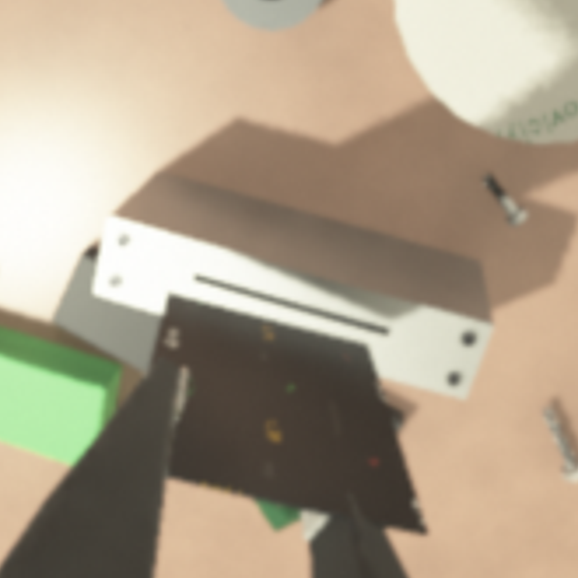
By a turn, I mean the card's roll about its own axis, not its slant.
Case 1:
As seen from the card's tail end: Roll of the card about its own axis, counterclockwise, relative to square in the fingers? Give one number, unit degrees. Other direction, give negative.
17
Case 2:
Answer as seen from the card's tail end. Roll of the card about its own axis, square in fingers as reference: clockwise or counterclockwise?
counterclockwise
